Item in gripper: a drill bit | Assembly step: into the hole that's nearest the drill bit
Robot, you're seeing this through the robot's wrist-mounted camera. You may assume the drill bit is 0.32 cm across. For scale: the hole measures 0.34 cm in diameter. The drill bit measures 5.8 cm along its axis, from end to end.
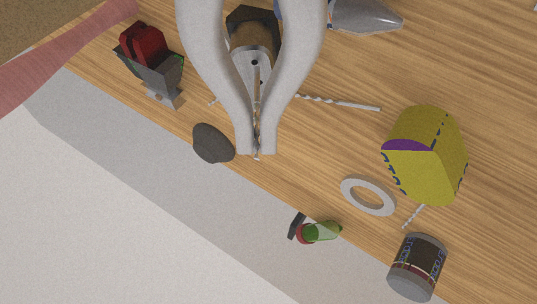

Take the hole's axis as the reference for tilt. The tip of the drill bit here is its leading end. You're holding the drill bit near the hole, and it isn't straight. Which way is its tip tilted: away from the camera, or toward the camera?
toward
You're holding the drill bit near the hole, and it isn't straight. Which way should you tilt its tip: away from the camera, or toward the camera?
away
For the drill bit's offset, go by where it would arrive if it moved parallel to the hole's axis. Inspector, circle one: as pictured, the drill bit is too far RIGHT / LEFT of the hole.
Right
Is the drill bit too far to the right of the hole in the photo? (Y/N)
Y
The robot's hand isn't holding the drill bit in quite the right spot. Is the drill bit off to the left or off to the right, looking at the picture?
It's off to the right.
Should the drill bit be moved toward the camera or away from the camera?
toward the camera
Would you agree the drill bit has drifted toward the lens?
No
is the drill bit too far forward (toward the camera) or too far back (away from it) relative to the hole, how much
too far back, 1 mm
